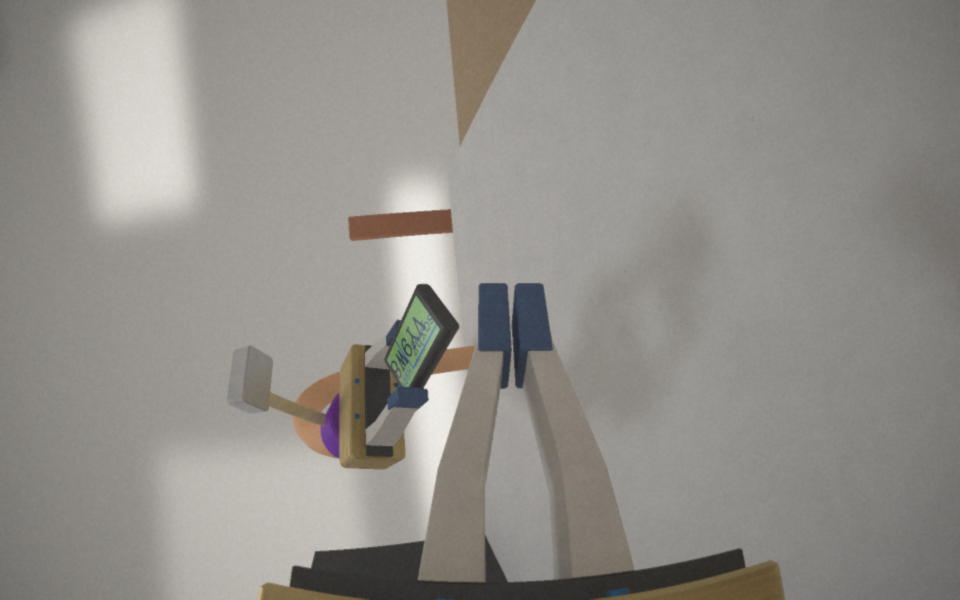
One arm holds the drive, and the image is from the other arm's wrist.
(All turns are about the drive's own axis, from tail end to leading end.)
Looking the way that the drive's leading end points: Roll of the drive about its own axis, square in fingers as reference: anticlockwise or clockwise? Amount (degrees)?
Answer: clockwise, 25°

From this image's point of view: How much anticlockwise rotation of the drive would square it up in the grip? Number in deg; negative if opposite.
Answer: -25
